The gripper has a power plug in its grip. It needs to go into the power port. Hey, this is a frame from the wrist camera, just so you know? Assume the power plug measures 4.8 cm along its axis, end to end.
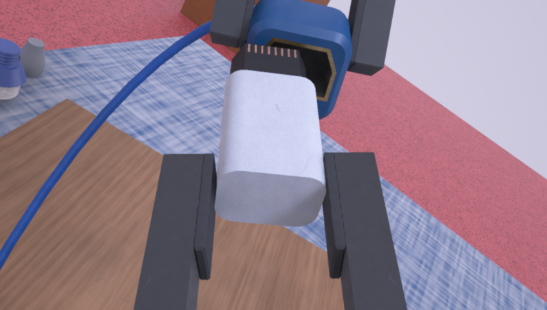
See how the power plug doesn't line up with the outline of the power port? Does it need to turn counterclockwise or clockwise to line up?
clockwise
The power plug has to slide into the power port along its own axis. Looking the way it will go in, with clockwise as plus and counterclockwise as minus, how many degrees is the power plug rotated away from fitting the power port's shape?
-2°
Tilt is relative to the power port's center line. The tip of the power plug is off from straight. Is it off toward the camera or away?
toward
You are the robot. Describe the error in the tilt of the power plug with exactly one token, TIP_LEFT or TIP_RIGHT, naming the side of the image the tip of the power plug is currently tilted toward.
TIP_LEFT
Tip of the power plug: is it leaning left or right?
Left.
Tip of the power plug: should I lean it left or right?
Right.
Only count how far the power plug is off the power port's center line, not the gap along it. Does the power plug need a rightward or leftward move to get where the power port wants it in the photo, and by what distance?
Rightward, 7.6 mm
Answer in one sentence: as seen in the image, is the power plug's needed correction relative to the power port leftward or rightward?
Its needed correction is rightward.
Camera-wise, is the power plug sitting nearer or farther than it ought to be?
nearer
